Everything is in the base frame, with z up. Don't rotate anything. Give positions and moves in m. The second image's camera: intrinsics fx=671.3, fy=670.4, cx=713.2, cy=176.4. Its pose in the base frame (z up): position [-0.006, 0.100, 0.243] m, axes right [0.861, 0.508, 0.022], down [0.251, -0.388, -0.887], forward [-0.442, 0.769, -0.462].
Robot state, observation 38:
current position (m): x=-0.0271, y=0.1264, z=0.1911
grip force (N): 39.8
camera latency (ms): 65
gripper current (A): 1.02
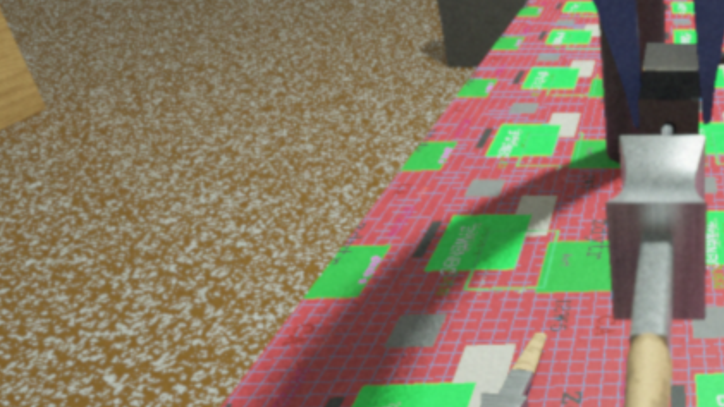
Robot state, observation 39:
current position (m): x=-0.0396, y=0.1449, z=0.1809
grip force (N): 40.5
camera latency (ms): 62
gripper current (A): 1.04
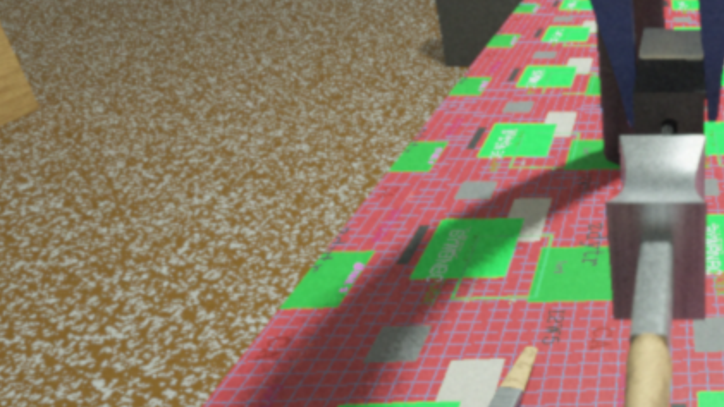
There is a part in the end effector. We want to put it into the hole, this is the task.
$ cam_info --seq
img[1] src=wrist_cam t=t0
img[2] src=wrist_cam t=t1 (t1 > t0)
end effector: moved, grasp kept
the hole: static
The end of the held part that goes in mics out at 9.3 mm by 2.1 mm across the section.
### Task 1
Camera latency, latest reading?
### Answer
62 ms
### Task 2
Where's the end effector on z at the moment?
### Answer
0.1809
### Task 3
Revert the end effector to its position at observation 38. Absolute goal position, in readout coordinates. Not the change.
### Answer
x=-0.0271, y=0.1264, z=0.1911
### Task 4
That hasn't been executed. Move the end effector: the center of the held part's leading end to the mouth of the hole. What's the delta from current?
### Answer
x=-0.0007, y=0.0018, z=0.0000
